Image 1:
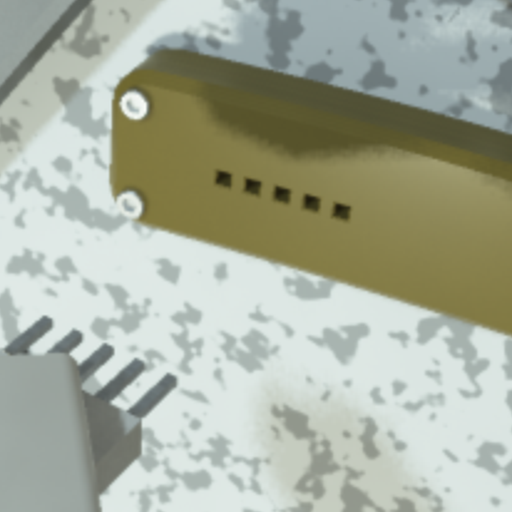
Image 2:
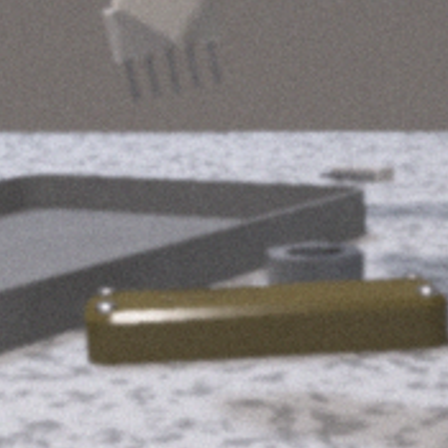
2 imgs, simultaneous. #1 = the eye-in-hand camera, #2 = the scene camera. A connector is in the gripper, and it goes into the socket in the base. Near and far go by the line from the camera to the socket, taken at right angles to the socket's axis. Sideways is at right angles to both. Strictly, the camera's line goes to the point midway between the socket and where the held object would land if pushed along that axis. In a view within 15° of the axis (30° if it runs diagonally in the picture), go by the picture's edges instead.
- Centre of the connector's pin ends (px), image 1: [109, 349]
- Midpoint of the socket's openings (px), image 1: [281, 195]
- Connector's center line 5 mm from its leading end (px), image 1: [86, 369]
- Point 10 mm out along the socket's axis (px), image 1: [260, 222]
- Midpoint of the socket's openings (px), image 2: [211, 297]
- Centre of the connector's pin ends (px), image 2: [177, 92]
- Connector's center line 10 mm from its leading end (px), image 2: [168, 52]
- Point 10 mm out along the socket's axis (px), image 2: [209, 258]
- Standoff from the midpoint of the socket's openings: 51.7 mm
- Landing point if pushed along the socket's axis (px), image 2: [187, 299]
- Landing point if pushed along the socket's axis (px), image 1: [247, 186]
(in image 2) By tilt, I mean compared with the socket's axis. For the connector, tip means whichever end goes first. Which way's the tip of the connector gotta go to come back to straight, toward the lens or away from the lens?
Toward
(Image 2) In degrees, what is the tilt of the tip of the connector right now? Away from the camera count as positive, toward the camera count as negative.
+5°
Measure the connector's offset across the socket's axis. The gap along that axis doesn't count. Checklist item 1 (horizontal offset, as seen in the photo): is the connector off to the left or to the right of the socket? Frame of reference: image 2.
Left
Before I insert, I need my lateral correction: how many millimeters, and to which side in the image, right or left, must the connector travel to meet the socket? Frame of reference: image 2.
6.0 mm, right
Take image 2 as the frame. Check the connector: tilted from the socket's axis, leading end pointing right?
Yes
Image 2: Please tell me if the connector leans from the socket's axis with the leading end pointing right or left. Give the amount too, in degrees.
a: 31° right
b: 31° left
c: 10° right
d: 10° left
c
